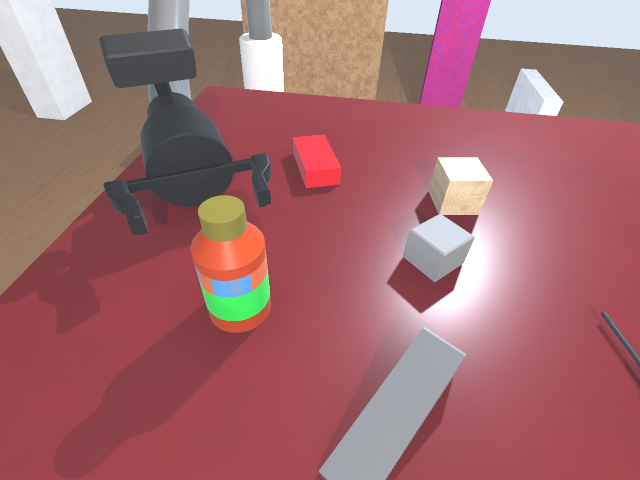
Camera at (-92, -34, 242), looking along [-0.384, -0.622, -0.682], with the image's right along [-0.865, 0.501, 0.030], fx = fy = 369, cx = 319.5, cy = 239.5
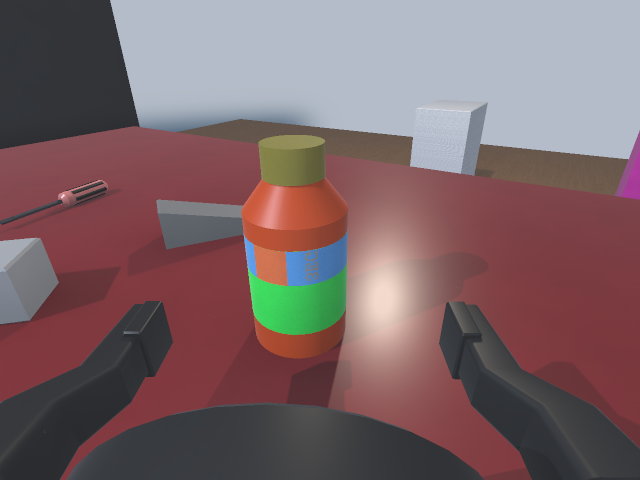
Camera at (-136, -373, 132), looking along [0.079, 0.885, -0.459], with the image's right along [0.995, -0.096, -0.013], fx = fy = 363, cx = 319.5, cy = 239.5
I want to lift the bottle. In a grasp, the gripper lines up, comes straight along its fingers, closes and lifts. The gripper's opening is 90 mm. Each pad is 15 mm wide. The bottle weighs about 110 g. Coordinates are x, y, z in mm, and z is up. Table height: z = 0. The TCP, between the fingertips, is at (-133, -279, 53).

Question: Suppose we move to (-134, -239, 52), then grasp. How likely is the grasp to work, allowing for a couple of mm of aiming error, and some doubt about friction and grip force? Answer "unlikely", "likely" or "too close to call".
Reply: unlikely

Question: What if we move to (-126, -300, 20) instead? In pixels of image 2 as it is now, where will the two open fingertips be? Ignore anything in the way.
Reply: (194, 442) and (474, 445)

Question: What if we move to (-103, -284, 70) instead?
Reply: (256, 281) and (555, 281)
